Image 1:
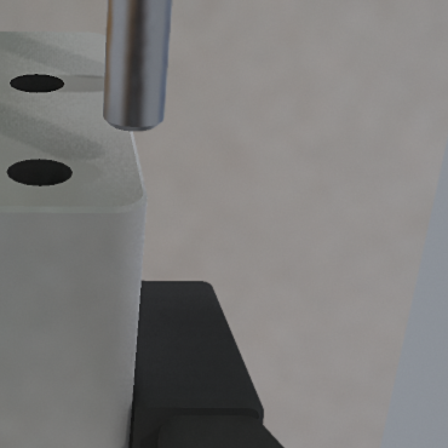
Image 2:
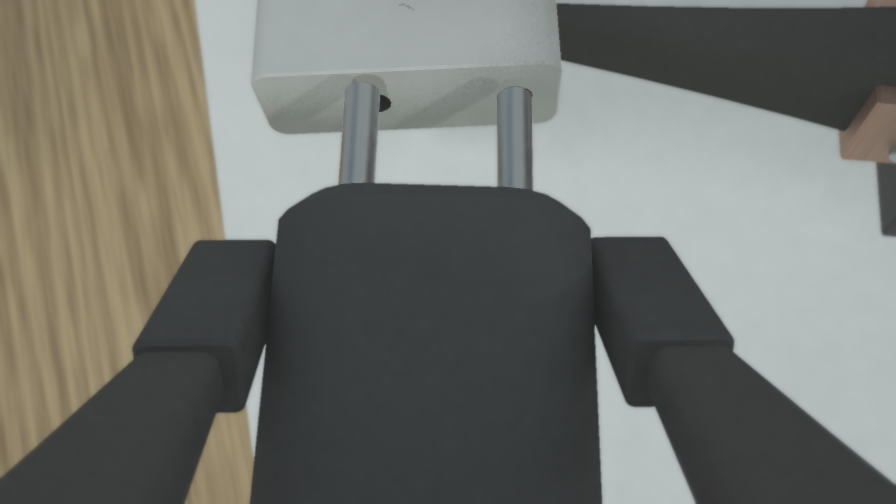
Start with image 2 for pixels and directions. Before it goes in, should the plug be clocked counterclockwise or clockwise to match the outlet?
counterclockwise
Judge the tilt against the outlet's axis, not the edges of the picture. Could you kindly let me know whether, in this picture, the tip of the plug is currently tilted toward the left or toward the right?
The tip is tilted toward the right.
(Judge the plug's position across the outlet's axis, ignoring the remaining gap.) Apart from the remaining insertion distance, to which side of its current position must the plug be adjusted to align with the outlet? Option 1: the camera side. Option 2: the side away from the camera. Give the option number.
2
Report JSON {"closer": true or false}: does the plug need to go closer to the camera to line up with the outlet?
{"closer": false}
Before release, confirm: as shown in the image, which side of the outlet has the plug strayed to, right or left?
Left
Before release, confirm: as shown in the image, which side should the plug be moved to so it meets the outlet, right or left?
Right
